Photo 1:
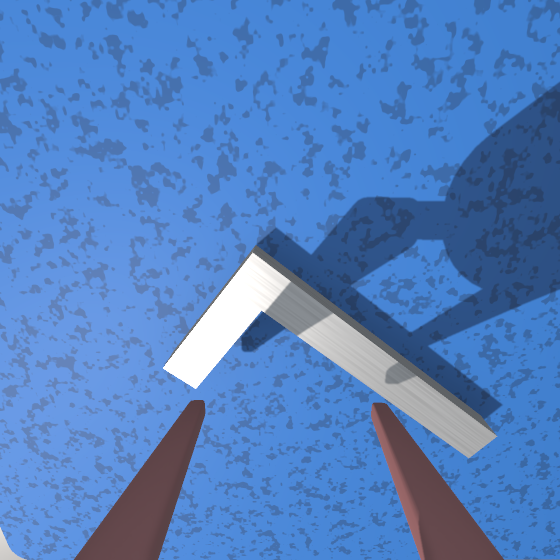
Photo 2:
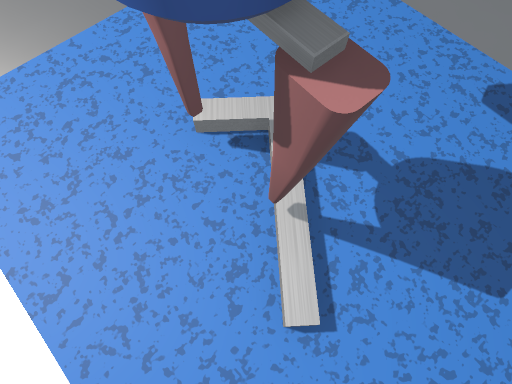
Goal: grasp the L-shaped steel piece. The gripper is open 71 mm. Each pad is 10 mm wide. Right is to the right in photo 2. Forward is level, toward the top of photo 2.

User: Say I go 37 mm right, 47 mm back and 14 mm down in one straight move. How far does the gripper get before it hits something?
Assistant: All the way
